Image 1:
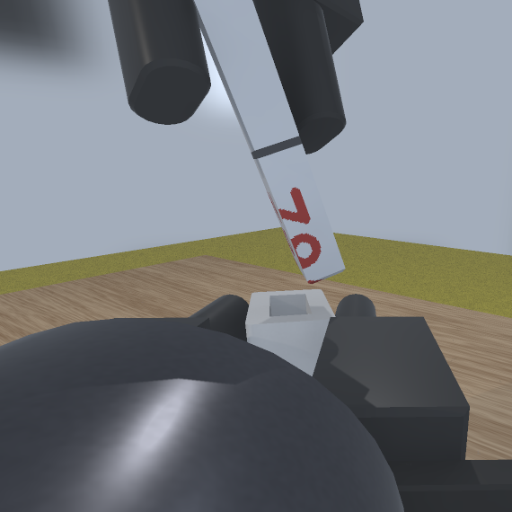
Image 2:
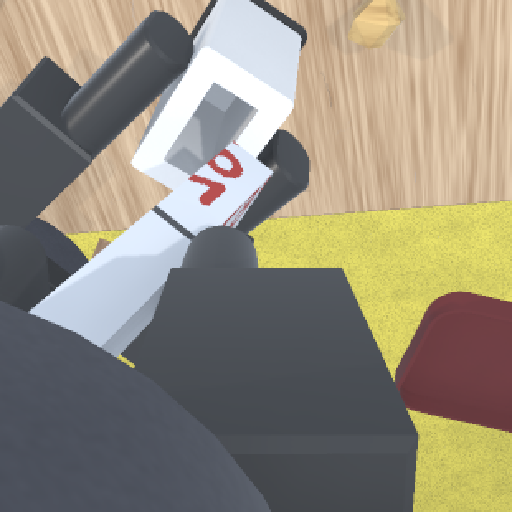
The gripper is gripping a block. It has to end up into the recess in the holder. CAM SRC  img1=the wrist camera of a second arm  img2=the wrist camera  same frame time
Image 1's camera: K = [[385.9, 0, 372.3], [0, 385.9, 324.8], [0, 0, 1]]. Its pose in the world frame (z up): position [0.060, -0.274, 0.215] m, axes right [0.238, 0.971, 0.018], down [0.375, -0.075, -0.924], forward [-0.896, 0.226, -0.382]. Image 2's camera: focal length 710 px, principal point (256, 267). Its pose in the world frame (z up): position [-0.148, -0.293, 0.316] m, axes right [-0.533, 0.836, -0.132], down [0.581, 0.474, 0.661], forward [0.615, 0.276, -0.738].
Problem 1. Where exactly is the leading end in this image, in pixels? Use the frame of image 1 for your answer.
(319, 268)
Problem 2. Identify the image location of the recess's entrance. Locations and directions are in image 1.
(289, 304)
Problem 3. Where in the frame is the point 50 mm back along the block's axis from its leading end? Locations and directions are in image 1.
(248, 81)
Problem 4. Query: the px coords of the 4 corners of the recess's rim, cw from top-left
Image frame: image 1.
(269, 295), (305, 293), (311, 313), (269, 316)
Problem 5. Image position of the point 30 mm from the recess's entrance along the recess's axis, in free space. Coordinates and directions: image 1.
(282, 203)
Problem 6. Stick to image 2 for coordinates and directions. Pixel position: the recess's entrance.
(209, 135)
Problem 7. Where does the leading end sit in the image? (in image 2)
(231, 191)
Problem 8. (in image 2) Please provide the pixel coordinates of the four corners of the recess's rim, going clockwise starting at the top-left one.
(214, 81), (258, 110), (205, 184), (162, 159)
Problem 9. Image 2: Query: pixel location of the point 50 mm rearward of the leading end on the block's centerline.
(107, 310)
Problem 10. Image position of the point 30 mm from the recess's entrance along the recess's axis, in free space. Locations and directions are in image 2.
(188, 206)
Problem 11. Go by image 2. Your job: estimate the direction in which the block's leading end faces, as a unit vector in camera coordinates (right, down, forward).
[0.41, -0.50, 0.77]
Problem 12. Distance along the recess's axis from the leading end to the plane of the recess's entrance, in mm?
11.5 mm
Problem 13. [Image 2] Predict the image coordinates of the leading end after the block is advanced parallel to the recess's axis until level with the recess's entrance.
(237, 166)
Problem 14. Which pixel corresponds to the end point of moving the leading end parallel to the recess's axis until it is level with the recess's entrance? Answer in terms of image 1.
(321, 304)
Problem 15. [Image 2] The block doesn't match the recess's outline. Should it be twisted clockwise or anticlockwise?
clockwise
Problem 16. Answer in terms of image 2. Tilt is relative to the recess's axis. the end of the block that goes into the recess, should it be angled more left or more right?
left
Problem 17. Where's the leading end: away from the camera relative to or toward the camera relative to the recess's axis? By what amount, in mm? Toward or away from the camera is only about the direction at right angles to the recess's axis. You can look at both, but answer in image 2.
Away, 6.1 mm
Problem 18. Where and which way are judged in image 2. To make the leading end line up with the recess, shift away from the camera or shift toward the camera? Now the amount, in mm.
Toward, 6.1 mm
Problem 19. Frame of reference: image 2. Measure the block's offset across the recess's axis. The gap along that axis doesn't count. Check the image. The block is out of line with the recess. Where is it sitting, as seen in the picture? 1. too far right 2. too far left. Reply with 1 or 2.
1
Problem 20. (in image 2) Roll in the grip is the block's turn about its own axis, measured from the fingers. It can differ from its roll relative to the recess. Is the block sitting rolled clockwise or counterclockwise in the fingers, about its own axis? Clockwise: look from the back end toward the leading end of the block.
Clockwise
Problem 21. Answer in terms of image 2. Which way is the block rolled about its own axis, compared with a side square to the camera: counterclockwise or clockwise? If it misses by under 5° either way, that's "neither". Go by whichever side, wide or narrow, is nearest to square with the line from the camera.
Counterclockwise
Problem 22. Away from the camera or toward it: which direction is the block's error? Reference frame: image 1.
Toward the camera.
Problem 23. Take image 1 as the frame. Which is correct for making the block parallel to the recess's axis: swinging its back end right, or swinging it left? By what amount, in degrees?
Right, 18°
